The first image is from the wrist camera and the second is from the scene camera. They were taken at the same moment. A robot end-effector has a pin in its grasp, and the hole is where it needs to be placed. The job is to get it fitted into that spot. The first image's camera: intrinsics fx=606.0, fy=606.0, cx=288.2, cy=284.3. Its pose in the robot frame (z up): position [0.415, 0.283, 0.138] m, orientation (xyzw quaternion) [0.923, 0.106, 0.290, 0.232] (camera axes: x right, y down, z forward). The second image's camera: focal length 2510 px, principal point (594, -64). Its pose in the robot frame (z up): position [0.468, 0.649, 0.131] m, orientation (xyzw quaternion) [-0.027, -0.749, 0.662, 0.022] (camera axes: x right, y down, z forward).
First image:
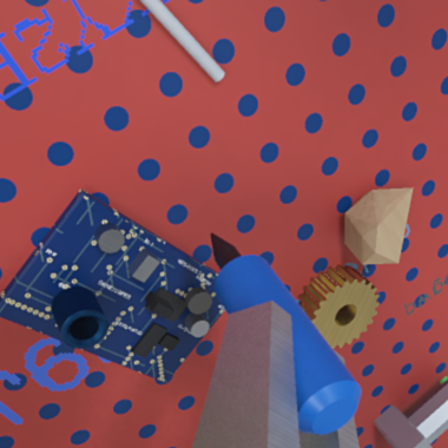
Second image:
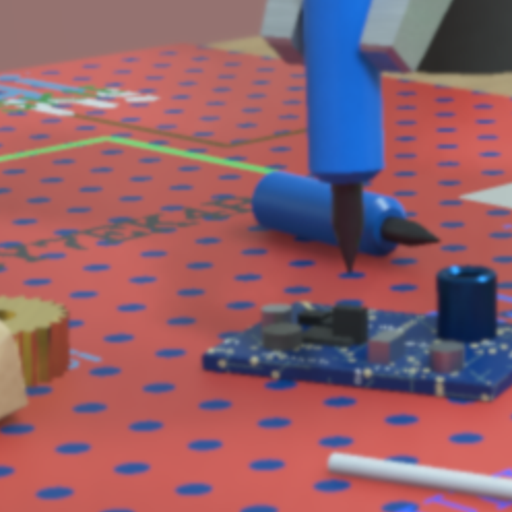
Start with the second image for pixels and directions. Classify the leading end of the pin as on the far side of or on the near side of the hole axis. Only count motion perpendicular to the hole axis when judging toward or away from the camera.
Near side

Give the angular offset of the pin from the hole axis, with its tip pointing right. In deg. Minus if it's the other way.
1.2

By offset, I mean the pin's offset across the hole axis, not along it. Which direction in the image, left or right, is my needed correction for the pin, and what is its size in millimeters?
Right, 20.3 mm

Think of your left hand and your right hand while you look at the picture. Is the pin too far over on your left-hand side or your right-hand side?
It's too far over on the left-hand side.

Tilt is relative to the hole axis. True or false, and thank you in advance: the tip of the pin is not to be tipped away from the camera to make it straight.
False

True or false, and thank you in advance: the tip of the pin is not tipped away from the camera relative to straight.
True
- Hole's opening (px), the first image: (85, 330)
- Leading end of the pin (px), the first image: (211, 234)
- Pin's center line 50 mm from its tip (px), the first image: (318, 391)
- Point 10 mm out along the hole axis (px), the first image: (96, 354)
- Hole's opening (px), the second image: (466, 271)
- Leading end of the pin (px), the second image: (349, 272)
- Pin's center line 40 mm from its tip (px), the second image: (342, 34)
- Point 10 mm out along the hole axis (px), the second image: (466, 217)
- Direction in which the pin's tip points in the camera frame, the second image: [0.03, 1.00, -0.01]
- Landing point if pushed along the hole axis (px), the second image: (350, 322)
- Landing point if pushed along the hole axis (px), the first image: (197, 218)

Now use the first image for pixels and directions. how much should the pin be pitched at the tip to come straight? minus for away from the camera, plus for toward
-6.6°

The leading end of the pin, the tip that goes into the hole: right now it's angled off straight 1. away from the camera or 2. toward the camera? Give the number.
2

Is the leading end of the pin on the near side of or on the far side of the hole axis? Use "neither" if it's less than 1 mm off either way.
Near side
